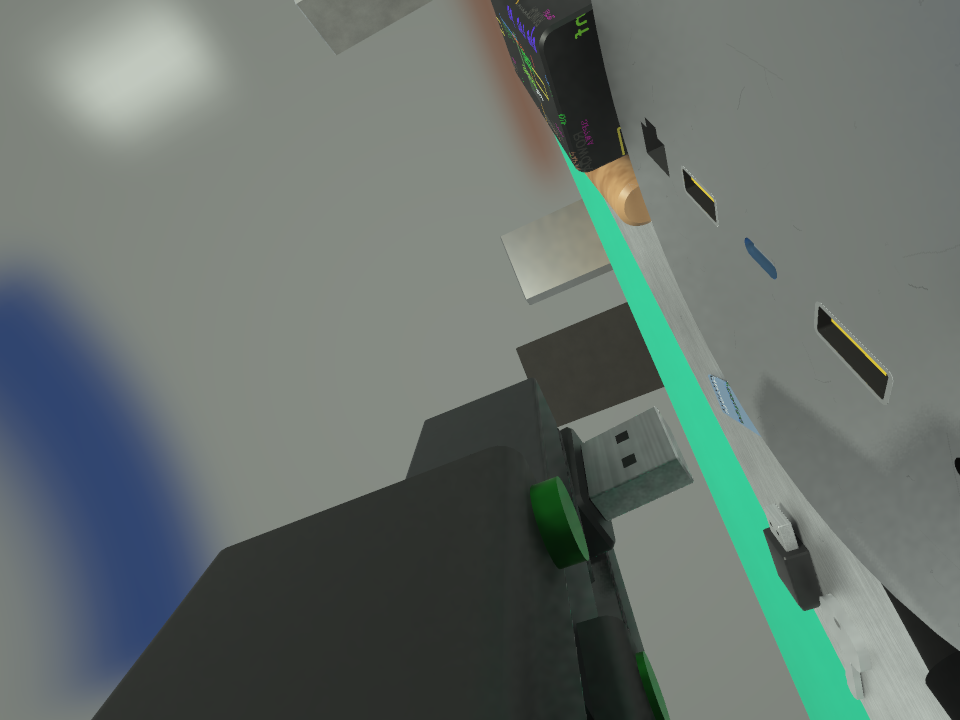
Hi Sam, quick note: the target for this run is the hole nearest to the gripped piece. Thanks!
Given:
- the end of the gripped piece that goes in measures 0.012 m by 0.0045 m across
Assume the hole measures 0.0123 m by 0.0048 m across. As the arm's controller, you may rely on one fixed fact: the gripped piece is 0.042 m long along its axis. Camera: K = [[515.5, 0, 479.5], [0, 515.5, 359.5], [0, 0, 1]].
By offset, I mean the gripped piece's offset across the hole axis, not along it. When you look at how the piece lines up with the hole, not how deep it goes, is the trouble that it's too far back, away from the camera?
Yes

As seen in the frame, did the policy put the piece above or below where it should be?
Below

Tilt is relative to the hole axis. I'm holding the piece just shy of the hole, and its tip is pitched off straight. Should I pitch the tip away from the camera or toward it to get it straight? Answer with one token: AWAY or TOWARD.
AWAY

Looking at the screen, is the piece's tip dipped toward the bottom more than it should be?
No

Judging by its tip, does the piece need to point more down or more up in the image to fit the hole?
down
